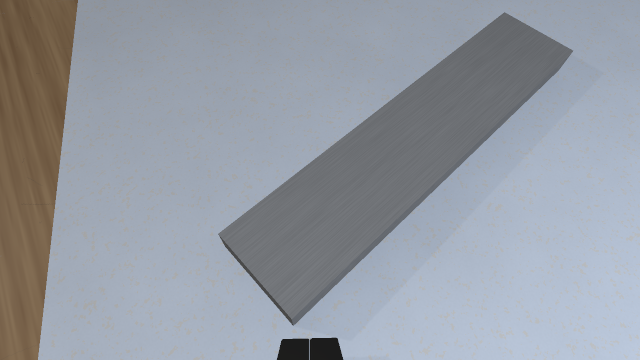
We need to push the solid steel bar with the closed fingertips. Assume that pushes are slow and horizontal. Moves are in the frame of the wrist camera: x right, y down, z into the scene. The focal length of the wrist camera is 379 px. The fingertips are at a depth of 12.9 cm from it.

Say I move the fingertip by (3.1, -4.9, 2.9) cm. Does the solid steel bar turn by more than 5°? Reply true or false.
true

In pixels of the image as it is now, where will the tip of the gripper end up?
(386, 204)
